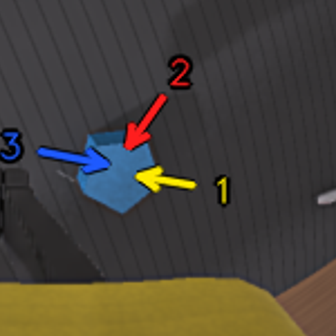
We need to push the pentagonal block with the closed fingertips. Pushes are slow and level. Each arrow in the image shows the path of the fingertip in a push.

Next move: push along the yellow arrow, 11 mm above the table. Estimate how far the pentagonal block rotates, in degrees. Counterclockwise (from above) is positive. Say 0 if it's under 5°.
0
